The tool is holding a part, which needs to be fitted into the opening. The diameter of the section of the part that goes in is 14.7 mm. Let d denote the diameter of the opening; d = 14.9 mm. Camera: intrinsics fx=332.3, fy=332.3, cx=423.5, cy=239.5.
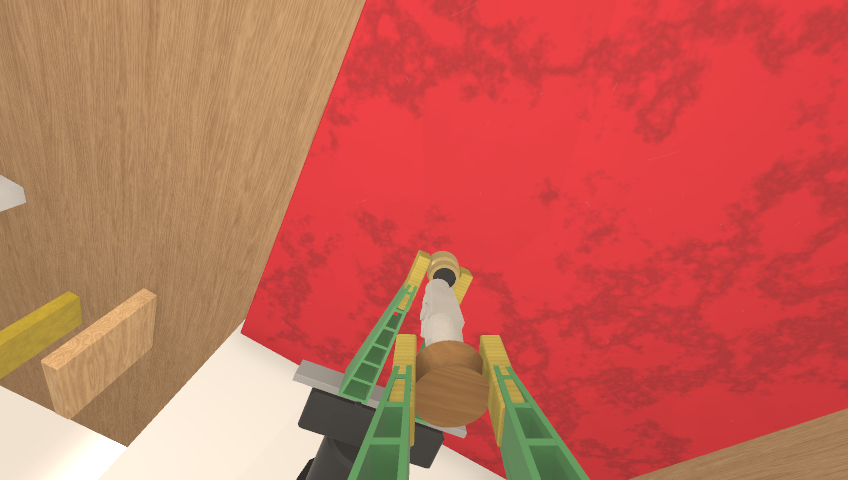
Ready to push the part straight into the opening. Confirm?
No. Tilt the part's back end 4 degrees closer to the camera, pivoting on its tip. Shift the part 5.0 mm right. Then slide it straight in.
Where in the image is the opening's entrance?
(444, 278)
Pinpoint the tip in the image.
(437, 288)
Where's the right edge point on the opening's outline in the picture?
(455, 277)
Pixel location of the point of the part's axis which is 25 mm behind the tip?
(440, 312)
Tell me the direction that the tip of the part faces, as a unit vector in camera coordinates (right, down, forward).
[-0.02, -0.36, 0.93]
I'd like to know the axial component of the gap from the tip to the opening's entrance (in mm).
13.9
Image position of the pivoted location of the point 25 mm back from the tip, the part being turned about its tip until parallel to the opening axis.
(439, 309)
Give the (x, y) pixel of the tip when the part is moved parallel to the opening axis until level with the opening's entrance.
(436, 279)
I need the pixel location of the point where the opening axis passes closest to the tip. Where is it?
(445, 288)
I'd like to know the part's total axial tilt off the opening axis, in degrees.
4
